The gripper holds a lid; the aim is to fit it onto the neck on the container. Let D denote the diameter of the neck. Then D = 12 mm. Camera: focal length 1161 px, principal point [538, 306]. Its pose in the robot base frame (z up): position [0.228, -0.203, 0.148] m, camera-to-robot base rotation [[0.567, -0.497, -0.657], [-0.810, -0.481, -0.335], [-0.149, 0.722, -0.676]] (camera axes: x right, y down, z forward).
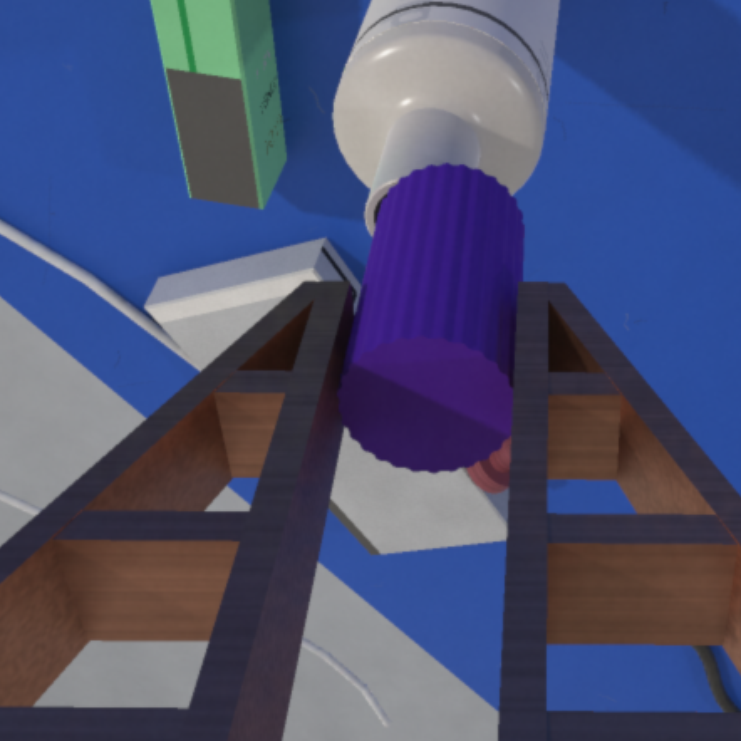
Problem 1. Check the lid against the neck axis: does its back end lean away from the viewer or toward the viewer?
Toward
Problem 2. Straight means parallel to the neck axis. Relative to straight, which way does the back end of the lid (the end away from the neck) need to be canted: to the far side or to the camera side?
Far side
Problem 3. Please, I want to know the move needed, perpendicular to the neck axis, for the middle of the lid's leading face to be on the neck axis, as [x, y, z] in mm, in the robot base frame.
[-2.4, 3.5, 0.4]
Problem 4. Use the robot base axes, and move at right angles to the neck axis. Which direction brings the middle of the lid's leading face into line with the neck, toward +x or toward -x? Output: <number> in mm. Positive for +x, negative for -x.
-2.4
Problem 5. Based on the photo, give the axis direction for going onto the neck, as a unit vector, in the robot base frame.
[-0.15, 0.00, -0.99]
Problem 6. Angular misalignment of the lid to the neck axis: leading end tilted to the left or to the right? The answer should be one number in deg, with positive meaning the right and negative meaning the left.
-2.1
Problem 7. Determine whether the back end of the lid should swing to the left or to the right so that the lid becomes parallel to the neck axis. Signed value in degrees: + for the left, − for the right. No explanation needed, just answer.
2.1
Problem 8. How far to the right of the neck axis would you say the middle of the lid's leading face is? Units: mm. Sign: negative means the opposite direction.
4.2
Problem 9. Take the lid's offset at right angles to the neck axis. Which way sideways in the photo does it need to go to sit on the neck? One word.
left
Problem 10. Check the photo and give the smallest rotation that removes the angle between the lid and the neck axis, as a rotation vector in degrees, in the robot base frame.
[0, -5, 0]
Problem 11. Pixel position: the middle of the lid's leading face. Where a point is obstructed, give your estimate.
[451, 227]
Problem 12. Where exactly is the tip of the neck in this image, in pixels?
[415, 221]
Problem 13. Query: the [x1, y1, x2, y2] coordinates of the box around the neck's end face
[364, 178, 466, 262]
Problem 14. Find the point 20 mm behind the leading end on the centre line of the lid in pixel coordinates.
[437, 332]
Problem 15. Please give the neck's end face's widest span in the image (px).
103
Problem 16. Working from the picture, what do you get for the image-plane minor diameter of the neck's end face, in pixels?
82
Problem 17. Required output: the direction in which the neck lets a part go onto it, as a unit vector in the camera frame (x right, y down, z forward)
[0.06, -0.64, 0.77]
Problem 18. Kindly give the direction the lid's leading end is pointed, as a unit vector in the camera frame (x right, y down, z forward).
[0.01, -0.59, 0.81]
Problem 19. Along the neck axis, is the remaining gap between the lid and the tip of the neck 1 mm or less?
Yes
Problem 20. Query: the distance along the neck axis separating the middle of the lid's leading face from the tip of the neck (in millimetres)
0.8
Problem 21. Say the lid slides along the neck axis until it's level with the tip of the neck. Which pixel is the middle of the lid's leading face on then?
[452, 223]
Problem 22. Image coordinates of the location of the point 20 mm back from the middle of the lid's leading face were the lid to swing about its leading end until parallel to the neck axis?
[427, 342]
